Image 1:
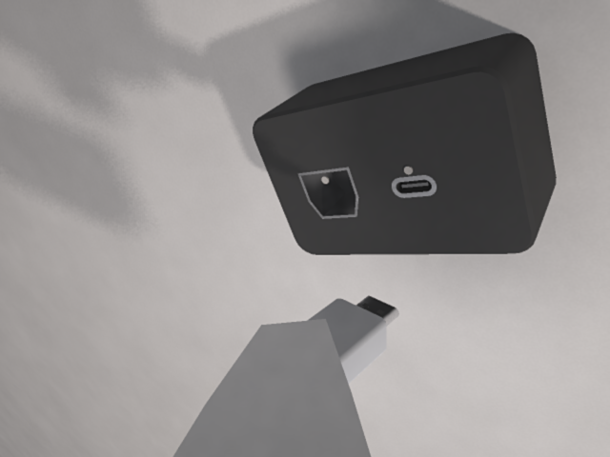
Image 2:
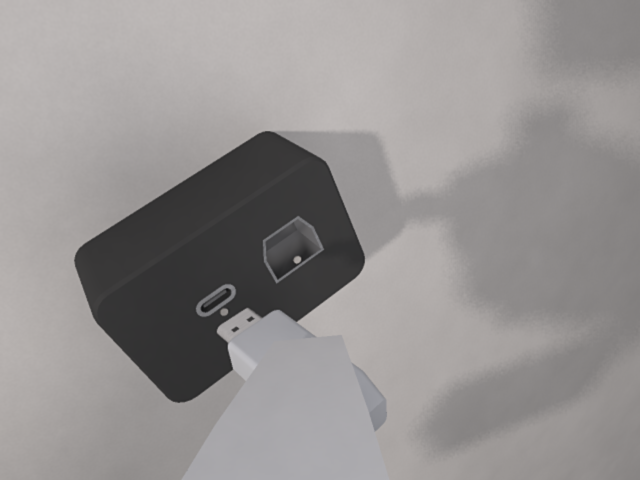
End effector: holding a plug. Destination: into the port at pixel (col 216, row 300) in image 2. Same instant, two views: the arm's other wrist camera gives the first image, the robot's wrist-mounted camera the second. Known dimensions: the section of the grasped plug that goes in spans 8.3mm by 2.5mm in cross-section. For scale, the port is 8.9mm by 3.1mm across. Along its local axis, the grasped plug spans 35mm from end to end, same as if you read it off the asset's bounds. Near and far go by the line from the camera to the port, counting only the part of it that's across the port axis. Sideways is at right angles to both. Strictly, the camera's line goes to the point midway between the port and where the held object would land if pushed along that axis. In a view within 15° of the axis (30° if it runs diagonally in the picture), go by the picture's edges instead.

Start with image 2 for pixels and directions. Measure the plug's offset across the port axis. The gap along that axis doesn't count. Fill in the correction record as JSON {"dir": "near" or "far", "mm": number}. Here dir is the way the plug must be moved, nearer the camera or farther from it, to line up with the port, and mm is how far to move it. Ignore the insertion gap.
{"dir": "far", "mm": 13.8}
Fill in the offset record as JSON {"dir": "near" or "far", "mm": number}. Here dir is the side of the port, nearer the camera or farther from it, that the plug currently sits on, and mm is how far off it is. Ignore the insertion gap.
{"dir": "near", "mm": 13.8}
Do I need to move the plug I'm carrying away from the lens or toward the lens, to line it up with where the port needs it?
I need to move it away from the lens.
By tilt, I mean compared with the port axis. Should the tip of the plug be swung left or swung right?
It should be swung right.
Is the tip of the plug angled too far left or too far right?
Too far left
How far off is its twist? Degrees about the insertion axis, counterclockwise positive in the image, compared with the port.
-14.7
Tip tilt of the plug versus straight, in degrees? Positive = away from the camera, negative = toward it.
-8.2°
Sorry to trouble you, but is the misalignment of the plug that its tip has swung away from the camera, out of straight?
No
